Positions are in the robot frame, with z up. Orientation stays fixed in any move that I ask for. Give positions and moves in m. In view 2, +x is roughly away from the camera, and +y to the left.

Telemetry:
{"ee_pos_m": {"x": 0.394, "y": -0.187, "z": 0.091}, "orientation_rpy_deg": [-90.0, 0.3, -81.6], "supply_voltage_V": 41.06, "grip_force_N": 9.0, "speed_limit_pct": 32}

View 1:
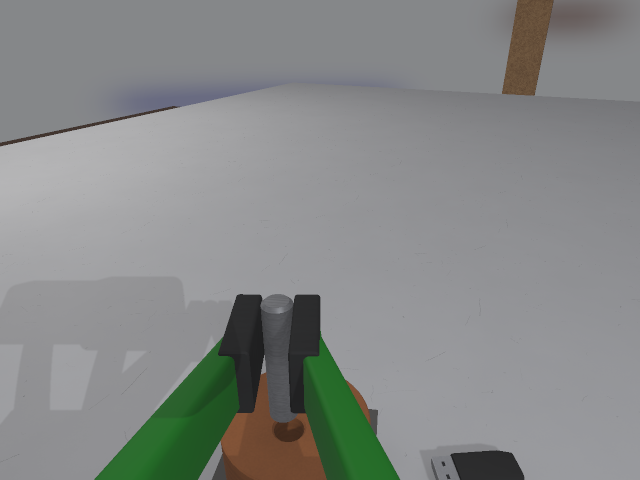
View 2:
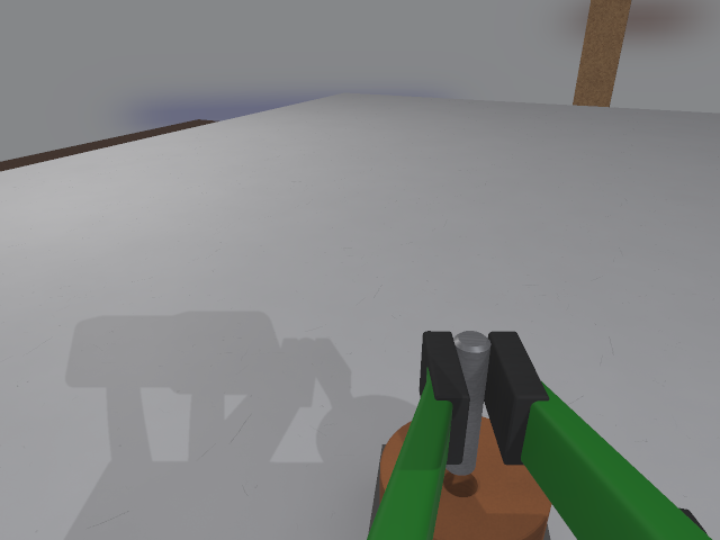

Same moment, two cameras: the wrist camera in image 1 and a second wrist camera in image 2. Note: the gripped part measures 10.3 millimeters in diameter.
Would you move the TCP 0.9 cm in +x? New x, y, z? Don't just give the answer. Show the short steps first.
Now at {"x": 0.394, "y": -0.187, "z": 0.091}
Move by {"x": 0.009, "y": 0.000, "z": 0.000}
x: 0.394 + 0.009 = 0.403
y: -0.187 + 0.000 = -0.187
z: 0.091 + 0.000 = 0.091
So: {"x": 0.403, "y": -0.187, "z": 0.091}
